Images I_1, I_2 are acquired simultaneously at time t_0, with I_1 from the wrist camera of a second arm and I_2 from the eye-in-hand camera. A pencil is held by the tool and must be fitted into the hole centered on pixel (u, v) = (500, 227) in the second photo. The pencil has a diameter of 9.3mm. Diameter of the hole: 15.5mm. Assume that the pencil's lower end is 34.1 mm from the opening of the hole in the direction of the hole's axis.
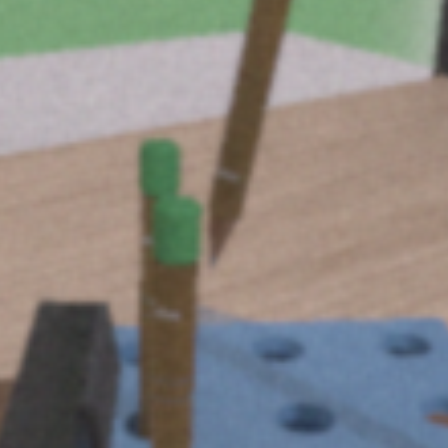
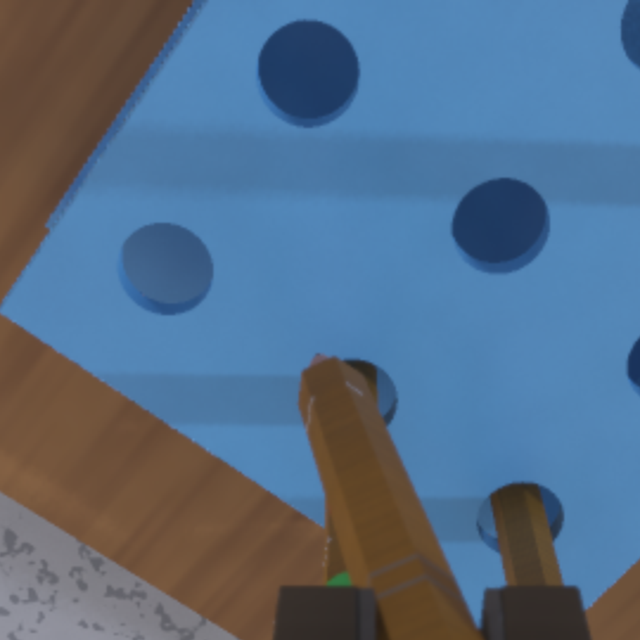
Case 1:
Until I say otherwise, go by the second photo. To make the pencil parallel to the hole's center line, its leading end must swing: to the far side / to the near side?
Near side
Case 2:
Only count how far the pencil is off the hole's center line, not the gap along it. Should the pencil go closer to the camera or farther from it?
Closer
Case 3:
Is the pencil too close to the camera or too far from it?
Too far
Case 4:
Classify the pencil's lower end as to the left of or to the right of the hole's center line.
Left
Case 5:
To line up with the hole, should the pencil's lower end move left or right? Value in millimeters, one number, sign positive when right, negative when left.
29.1
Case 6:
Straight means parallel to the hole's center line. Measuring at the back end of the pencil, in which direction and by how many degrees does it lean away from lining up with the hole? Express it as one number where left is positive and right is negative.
-8°
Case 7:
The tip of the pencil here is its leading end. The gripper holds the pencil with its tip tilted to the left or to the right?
The tip is tilted to the left.
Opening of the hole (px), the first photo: [305, 418]
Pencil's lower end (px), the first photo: [211, 267]
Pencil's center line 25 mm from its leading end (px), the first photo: [232, 174]
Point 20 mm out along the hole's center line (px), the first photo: [311, 347]
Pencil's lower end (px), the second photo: [317, 356]
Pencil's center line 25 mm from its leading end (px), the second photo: [340, 416]
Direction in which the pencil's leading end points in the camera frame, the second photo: [-0.11, -0.44, 0.89]
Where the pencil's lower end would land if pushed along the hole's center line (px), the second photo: [320, 270]
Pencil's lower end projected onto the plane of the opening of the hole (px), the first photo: [206, 386]
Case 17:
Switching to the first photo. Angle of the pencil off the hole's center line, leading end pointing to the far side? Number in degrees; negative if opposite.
0
